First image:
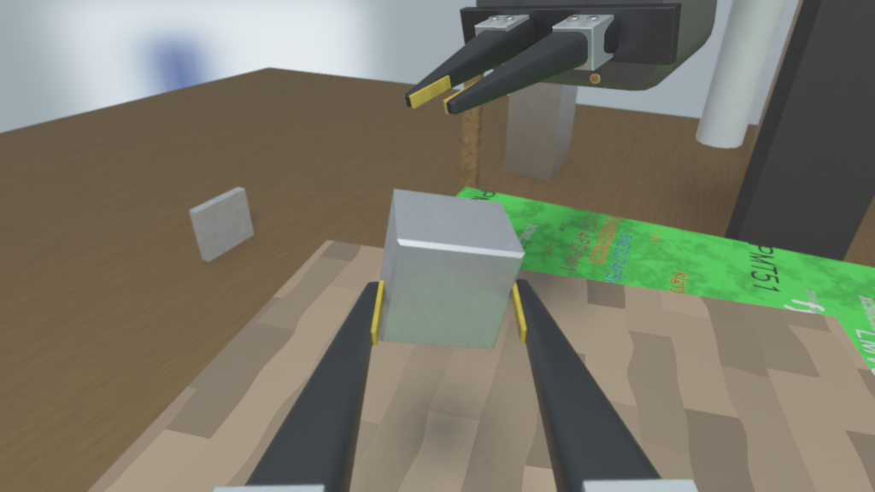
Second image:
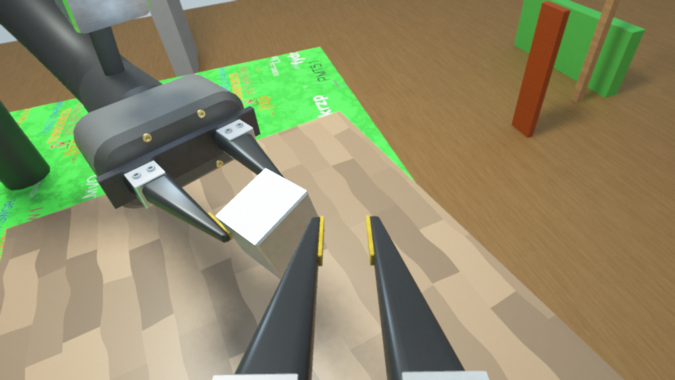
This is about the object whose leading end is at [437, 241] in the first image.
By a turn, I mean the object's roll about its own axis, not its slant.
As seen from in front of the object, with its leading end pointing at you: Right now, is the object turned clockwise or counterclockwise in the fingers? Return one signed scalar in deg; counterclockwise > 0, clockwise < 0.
+12.1
